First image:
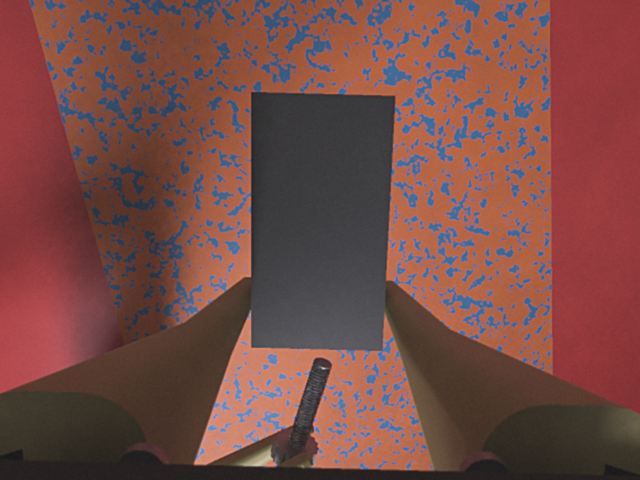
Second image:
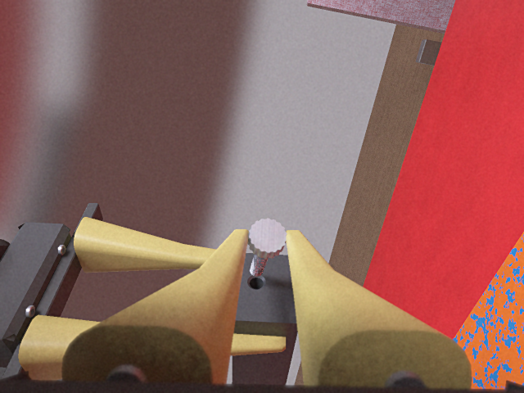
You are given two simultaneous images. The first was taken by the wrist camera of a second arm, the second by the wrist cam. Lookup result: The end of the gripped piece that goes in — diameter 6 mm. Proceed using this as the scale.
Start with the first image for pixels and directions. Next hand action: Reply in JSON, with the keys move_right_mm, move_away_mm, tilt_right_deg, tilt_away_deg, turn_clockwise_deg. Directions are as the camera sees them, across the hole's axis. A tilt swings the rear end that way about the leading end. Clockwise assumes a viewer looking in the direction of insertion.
{"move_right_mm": -0.5, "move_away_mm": 0.4, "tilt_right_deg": 15, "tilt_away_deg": -5, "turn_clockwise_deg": 0}
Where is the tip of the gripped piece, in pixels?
(323, 362)
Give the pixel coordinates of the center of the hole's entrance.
(322, 337)
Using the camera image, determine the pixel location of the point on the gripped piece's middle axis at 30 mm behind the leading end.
(296, 444)
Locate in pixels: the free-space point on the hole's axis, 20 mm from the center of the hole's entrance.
(320, 399)
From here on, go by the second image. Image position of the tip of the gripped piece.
(256, 270)
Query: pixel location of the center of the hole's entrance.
(256, 282)
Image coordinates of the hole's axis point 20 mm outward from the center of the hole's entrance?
(258, 254)
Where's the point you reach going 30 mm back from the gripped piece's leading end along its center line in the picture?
(266, 240)
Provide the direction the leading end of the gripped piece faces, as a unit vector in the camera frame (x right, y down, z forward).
[-0.13, 0.53, 0.84]
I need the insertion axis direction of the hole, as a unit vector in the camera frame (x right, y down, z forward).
[-0.06, 0.74, 0.67]
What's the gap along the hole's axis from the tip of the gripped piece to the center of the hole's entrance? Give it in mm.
7.8 mm
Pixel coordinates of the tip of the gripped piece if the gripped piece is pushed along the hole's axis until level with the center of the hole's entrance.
(255, 281)
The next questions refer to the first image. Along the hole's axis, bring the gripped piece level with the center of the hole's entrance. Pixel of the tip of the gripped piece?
(323, 337)
